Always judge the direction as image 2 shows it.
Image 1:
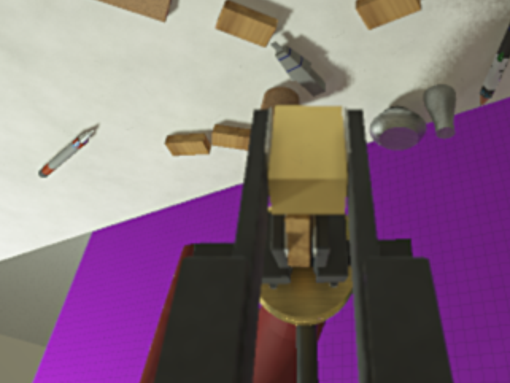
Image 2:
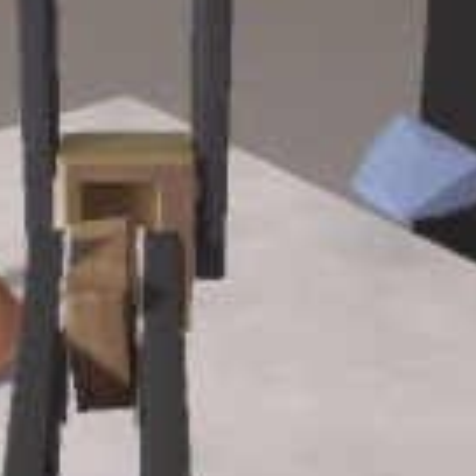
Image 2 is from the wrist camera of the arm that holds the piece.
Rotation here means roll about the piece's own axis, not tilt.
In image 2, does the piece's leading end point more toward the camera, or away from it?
Away
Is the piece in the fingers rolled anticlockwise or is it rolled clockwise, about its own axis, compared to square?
Anticlockwise
